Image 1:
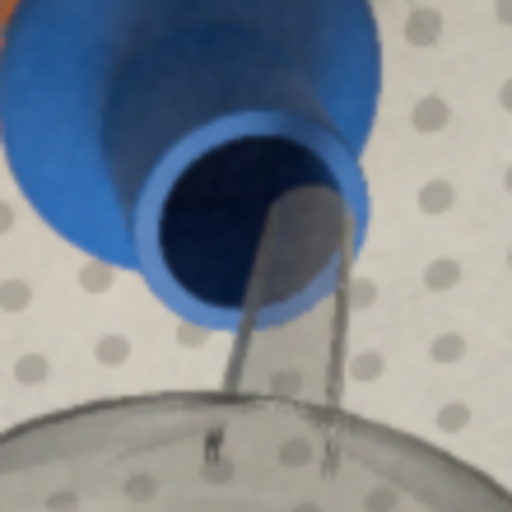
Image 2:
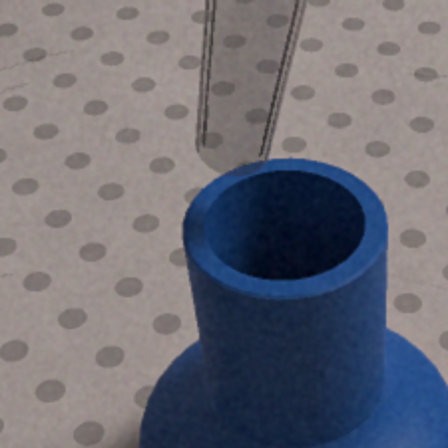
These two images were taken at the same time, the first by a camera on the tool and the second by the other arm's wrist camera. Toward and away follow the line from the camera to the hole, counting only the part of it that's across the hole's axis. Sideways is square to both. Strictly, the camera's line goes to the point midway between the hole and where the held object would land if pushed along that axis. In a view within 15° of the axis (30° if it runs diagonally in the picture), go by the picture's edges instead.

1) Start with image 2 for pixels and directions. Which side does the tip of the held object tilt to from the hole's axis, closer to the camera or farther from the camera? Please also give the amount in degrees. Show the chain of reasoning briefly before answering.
If it were straight, the held object would be seen about 52° from end-on
It's seen about 39° from end-on
Its rear end leans 52 - 39 = 13° closer to the camera, so its tip points farther from the camera
Final answer: 13° farther
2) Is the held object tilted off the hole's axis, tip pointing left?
Yes
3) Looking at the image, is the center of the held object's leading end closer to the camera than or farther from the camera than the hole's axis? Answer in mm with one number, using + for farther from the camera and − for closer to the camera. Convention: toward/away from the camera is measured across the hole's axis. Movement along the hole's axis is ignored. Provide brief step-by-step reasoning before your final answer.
Image 2: tip at (232, 145), hole at (285, 223)
Image 1: tip at (311, 225), hole at (251, 225)
Let g be the gap along the axis, d the offset away from image 2's camera, and s the offset to the right in image 2
s ≈ -5.8 mm
In image 2 it looks 9.9 mm out along the axis: 0.75 g + 0.67 d + 0.02 s = 9.9
In image 1 it looks 5.7 mm across the axis (right is positive): 0.65 d - 0.76 s = 5.7
Solving: g = 11.6 mm, d = 2.0 mm
Final answer: 2.0
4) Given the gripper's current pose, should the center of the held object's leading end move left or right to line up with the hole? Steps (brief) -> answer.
Tip at (232, 145), hole at (285, 223)
Gap along the axis ≈ 11.7 mm
Pushed straight in, it lands at (240, 216)
Its miss has a component of 43.5 px left
Scale that way ≈ 7.48 px/mm
Offset = 43.5 / 7.48 = 5.8 mm
Final answer: Right
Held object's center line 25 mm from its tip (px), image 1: (290, 345)
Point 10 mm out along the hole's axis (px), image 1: (268, 261)
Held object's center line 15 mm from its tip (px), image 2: (246, 61)
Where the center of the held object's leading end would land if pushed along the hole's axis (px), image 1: (288, 185)
